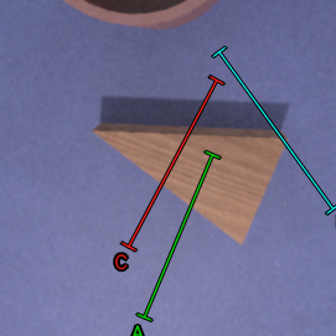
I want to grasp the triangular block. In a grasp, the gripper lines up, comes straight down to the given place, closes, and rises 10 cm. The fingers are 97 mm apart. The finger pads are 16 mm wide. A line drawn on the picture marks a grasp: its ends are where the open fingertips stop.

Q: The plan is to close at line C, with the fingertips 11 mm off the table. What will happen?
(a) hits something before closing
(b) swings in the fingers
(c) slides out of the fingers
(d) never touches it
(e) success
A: e
